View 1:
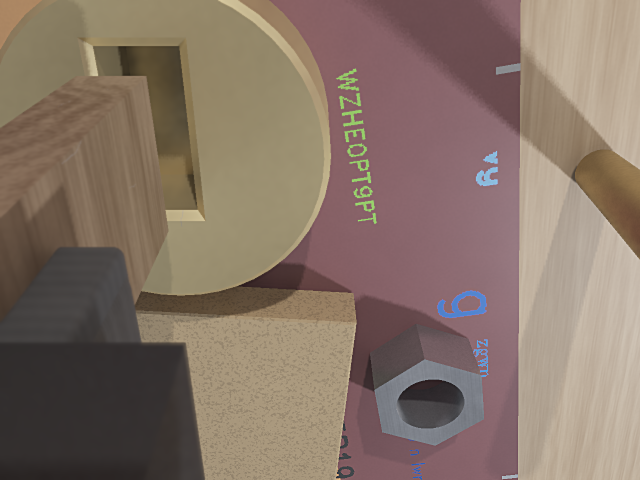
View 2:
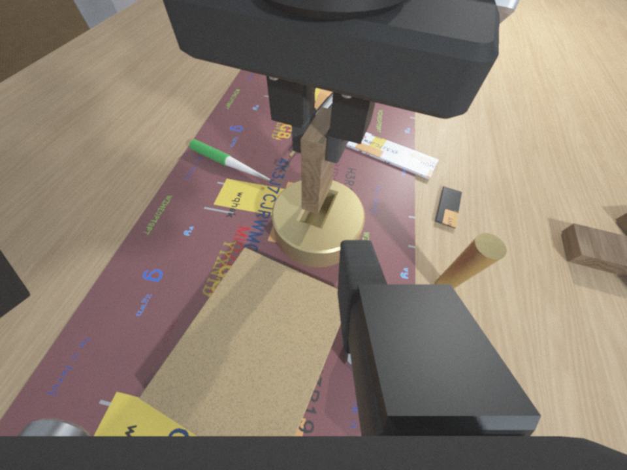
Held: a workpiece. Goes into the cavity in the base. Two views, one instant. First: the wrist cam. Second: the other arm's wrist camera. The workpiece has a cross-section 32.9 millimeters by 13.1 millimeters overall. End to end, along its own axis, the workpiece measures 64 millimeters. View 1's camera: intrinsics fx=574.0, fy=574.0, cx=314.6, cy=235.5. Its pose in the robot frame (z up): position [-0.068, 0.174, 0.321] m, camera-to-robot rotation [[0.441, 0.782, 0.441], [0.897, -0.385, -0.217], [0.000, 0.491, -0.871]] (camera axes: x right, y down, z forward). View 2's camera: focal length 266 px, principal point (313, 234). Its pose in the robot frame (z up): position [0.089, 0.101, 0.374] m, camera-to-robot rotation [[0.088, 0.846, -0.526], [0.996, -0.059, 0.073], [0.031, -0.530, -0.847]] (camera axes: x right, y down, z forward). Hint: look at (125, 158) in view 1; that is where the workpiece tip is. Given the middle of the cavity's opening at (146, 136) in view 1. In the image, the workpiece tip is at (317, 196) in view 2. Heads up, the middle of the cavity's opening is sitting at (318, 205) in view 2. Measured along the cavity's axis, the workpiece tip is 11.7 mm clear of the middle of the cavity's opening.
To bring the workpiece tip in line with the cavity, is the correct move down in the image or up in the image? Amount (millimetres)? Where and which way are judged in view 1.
up, 0.4 mm
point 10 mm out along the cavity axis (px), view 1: (134, 153)
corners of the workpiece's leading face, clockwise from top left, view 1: (76, 75), (146, 75), (168, 230), (107, 230)
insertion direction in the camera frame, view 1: [0.00, -0.49, 0.87]
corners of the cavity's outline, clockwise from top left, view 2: (316, 186), (335, 192), (320, 226), (299, 219)
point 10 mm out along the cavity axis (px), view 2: (318, 197)
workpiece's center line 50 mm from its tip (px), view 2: (320, 144)
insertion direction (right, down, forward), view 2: [-0.03, 0.53, 0.85]
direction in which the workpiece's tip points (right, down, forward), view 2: [-0.03, 0.53, 0.85]
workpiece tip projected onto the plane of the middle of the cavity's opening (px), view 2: (316, 205)
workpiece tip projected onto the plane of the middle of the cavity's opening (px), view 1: (141, 138)
